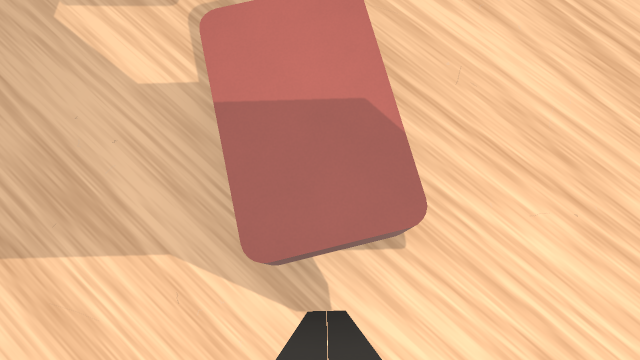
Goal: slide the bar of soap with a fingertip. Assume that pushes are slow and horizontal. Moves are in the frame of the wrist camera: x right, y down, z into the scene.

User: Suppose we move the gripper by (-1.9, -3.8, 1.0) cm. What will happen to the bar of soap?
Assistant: It slides, and turns clockwise by about 15° (seen from above).

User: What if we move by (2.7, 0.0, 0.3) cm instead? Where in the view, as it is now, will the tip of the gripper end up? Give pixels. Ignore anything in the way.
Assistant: (406, 317)
